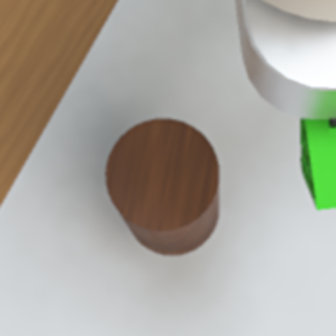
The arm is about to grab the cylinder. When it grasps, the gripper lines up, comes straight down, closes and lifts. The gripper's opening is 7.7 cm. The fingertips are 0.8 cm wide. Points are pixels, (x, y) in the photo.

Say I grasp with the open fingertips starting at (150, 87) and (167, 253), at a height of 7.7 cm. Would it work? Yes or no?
Yes
